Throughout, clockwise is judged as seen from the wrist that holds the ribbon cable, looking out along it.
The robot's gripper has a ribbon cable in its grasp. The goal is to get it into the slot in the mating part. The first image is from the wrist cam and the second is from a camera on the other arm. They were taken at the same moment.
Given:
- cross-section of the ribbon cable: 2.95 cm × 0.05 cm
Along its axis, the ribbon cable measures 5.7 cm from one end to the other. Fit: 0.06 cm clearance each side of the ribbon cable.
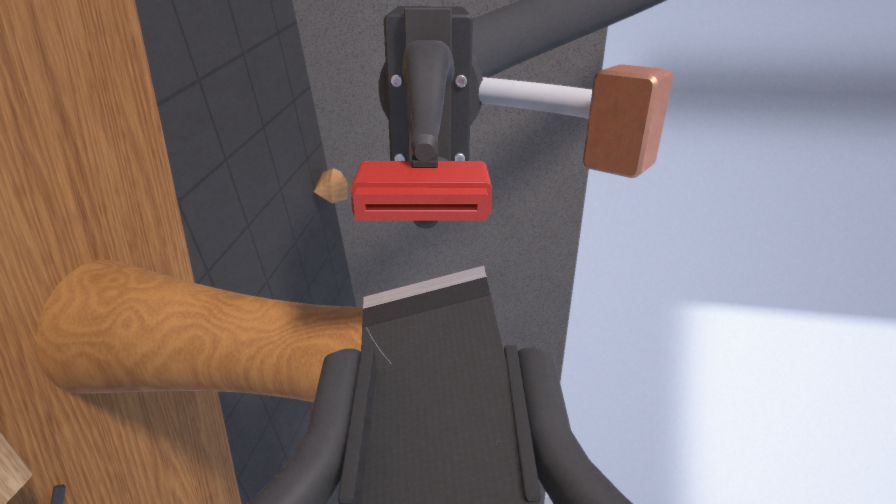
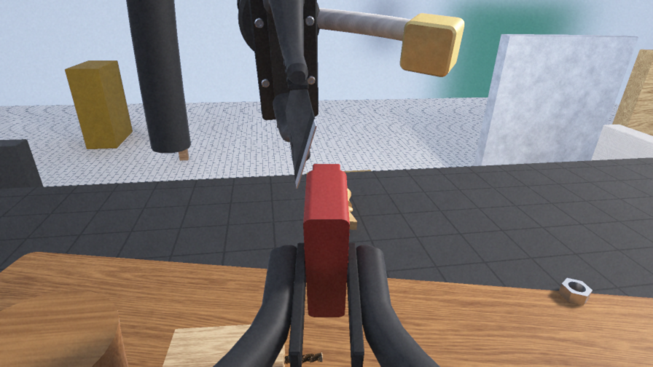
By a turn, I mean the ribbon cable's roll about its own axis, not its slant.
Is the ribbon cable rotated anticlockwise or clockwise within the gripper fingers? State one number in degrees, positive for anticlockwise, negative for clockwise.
+15
